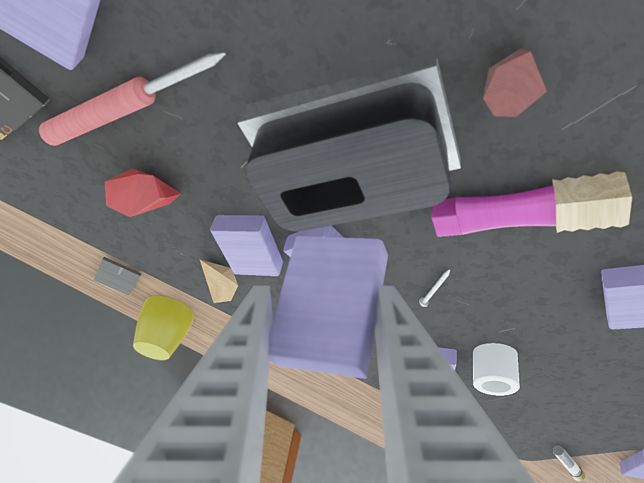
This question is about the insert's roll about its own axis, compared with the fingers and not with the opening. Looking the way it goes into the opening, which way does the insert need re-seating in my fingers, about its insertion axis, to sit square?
Clockwise

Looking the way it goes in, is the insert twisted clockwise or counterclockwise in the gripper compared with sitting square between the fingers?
It's twisted counterclockwise in the gripper.

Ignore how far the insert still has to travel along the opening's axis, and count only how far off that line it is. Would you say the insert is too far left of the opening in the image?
No

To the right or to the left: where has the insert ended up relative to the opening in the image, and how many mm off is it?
To the right, 8.2 mm

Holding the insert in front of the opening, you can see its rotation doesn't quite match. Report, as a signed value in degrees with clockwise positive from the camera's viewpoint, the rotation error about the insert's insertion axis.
+6 degrees

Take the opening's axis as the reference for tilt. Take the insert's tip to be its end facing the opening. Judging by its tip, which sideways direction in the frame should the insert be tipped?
Left

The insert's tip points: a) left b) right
b

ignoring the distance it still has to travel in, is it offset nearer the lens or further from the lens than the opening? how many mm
nearer the lens, 13.8 mm

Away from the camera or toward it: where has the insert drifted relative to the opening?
Toward it

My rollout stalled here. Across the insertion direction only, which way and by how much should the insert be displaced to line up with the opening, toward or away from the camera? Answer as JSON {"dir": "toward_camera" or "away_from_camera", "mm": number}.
{"dir": "away_from_camera", "mm": 13.8}

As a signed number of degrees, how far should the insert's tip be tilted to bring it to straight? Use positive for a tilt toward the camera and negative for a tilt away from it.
-13°

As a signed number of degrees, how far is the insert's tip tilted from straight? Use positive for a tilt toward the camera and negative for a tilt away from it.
+13°

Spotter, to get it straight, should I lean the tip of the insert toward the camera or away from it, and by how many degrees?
Away from the camera, 13°
